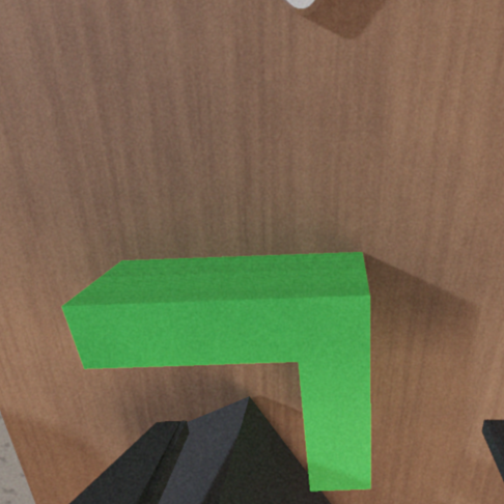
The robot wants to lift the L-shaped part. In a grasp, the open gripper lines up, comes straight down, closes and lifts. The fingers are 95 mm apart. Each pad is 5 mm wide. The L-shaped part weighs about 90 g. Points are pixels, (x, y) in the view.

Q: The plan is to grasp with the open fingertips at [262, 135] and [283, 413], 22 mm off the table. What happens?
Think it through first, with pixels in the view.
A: Way in: clear.
The fingers overlap it by 11 mm from their tips.
Width at the pads: 21 mm
Once gripped, the pads press on it head-on.
Weight: about 90 g
Center of mass: [278, 343], 15 mm horizontally from the middle of where it's gripped
The pads can hold that.
Answer: It's held firmly, and lifts cleanly.
